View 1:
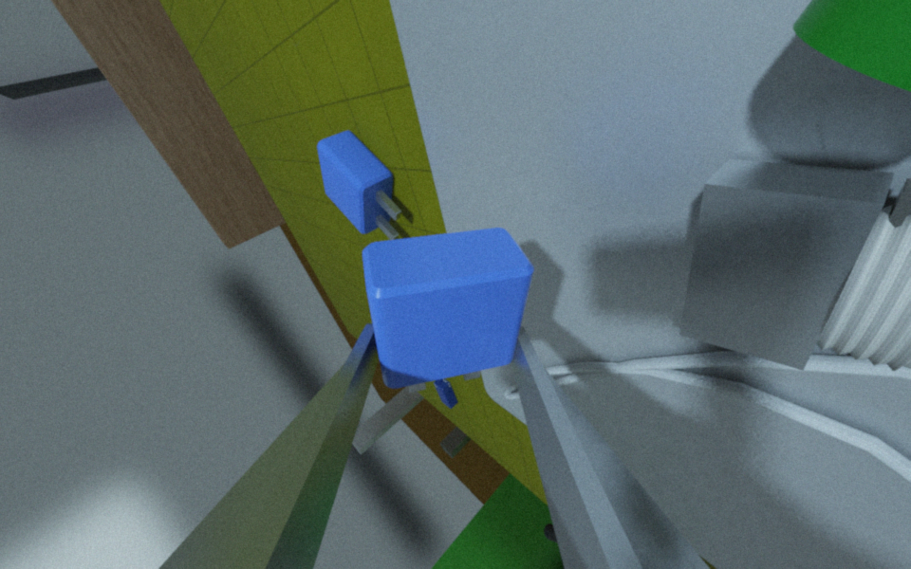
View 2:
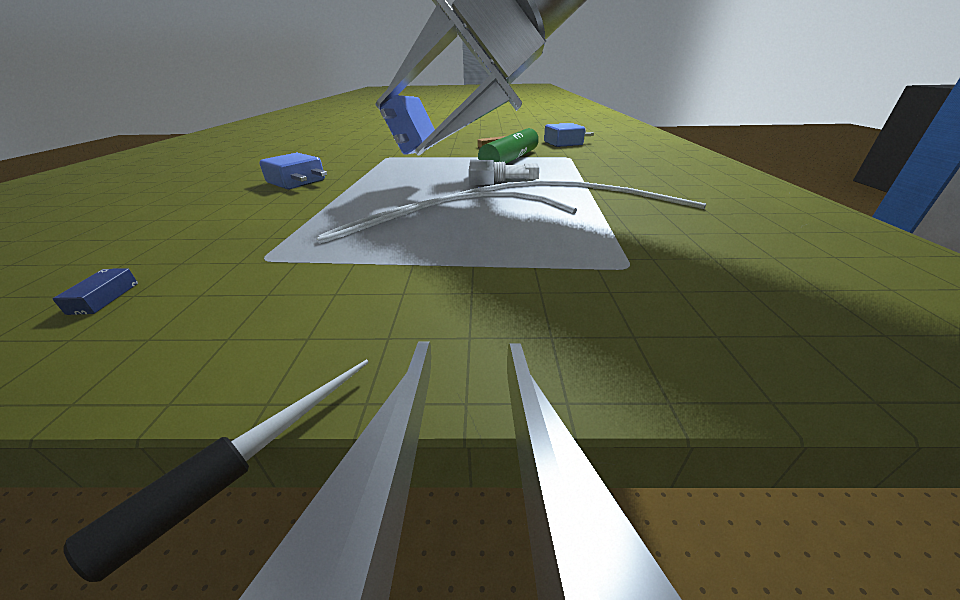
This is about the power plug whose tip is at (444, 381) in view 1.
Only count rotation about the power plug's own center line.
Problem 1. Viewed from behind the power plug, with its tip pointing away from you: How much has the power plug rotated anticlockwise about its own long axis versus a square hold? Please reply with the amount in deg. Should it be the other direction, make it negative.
+15
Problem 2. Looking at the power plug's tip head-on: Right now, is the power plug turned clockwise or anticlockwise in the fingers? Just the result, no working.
clockwise
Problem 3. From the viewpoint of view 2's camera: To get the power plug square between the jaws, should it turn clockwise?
no
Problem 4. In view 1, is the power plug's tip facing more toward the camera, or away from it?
away
